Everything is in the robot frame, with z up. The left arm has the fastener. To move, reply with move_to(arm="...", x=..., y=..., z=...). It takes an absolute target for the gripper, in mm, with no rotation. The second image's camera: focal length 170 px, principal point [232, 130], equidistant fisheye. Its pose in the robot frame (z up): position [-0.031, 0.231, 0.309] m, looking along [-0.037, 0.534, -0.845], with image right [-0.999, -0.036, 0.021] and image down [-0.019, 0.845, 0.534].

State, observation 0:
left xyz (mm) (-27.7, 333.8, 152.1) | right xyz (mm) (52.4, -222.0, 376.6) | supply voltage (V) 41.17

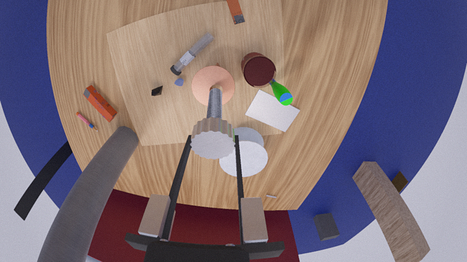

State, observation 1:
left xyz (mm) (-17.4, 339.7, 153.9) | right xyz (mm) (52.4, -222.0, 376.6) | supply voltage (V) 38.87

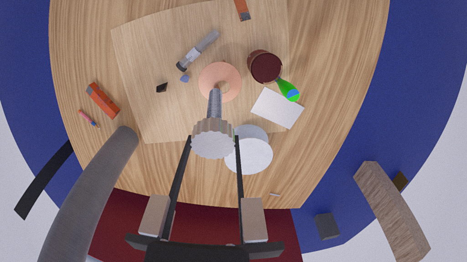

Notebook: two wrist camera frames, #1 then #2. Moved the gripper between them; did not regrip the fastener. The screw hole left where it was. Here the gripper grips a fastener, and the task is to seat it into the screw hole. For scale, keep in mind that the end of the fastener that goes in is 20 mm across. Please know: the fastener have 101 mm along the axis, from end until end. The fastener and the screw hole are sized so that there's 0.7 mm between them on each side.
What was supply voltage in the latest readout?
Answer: 38.87 V

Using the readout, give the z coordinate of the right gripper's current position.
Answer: 376.6
